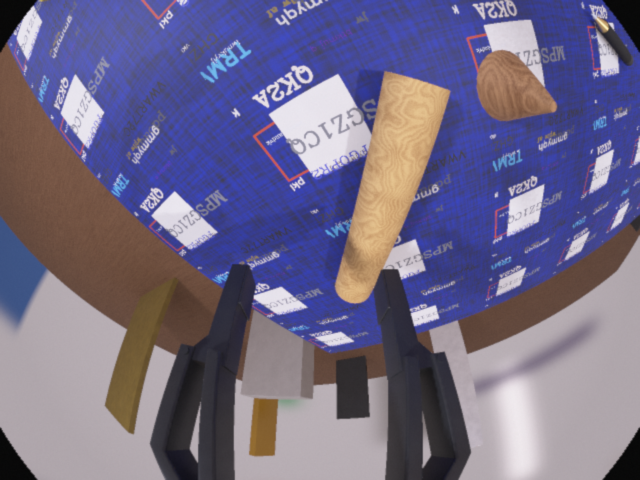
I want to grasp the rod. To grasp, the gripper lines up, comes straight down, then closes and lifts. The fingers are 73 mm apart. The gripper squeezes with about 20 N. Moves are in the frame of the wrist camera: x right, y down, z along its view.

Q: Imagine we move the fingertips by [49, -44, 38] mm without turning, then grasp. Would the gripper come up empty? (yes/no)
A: no

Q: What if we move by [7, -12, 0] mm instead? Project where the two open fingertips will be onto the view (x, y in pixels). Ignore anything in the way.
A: [263, 255] and [387, 259]

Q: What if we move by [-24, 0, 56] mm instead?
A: [244, 265] and [331, 268]

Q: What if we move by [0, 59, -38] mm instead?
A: [242, 399] and [385, 402]

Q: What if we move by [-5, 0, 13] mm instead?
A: [251, 272] and [364, 276]
